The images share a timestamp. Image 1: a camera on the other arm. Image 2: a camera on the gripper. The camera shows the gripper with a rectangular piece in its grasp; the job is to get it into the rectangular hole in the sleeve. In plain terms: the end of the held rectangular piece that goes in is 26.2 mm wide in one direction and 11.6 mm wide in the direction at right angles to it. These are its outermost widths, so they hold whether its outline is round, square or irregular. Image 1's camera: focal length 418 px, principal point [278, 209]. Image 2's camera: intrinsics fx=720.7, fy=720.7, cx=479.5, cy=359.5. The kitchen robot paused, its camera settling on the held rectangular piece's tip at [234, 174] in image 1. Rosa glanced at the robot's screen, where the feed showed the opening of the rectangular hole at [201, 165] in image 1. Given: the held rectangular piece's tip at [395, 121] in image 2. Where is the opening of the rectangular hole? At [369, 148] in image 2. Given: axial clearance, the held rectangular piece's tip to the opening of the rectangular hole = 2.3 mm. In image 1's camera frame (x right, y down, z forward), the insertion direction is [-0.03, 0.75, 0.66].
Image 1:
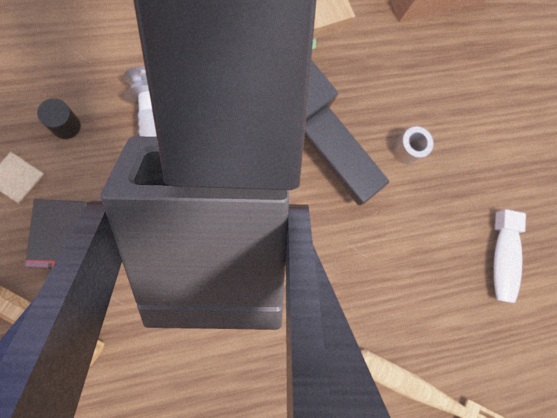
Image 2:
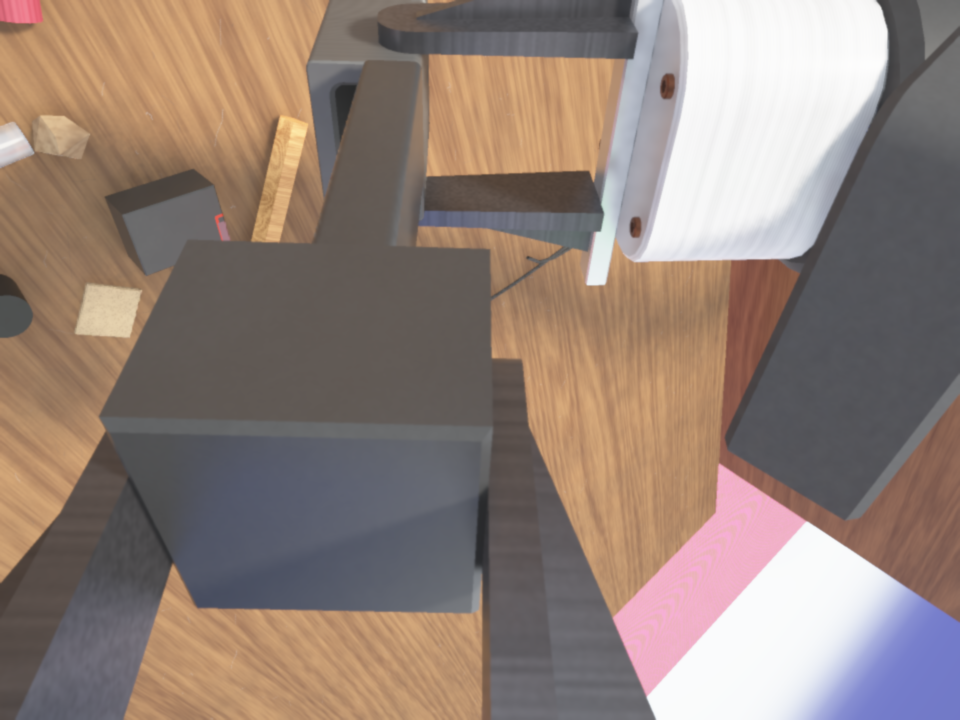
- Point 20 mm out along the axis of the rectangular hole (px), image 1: [191, 76]
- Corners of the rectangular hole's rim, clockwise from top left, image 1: [145, 147], [265, 150], [264, 184], [130, 181]
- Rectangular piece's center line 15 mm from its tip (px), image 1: [231, 106]
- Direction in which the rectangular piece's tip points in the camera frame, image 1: [-0.04, 0.76, 0.65]
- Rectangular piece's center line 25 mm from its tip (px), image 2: [383, 184]
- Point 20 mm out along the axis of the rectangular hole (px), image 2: [360, 199]
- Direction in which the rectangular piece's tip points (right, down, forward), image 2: [0.00, -0.70, 0.71]
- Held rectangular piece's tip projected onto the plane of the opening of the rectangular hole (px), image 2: [396, 116]
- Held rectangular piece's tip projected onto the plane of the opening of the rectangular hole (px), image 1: [234, 183]
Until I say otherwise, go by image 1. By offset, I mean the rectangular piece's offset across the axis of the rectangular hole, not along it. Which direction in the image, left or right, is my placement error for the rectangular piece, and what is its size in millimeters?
Right, 6.6 mm
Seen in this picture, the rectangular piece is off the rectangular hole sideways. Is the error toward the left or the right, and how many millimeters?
Toward the right, 6.6 mm
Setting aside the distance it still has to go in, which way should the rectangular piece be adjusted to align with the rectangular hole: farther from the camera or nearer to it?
Farther
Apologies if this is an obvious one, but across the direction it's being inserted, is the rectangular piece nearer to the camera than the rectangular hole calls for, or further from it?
nearer
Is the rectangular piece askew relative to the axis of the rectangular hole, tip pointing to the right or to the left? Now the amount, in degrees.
1 degree left
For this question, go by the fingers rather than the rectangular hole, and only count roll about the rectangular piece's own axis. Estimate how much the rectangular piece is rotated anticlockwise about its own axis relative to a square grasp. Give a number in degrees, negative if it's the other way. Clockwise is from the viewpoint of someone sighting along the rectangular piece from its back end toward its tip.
0
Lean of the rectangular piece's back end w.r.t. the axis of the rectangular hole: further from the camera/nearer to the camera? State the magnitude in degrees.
1 degree further
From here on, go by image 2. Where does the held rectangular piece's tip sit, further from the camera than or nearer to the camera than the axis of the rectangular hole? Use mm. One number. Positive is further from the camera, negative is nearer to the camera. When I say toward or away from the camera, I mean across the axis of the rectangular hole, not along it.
-8.7
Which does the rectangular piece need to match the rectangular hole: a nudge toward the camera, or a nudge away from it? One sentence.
It needs a nudge away from the camera.
